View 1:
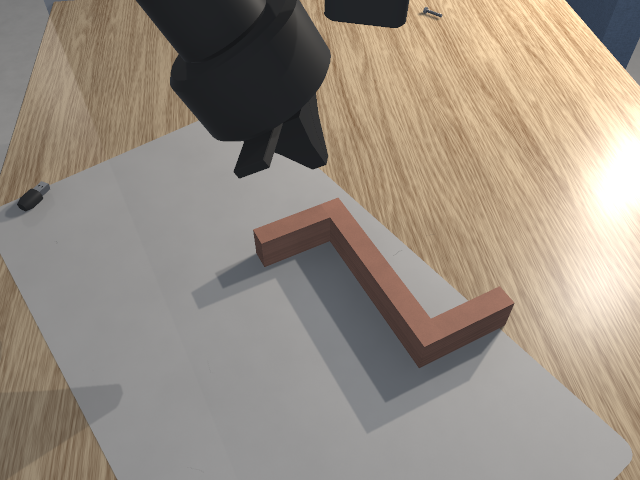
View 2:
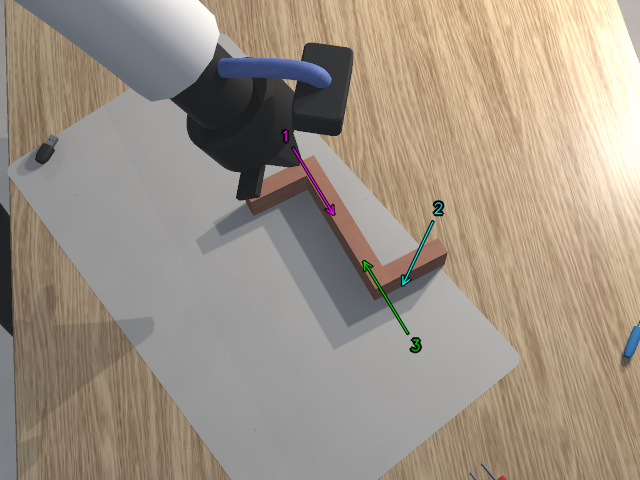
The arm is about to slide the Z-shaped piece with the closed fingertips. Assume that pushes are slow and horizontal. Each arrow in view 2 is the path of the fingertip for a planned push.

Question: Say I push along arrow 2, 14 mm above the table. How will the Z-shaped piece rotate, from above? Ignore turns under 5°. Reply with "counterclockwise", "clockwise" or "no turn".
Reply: clockwise
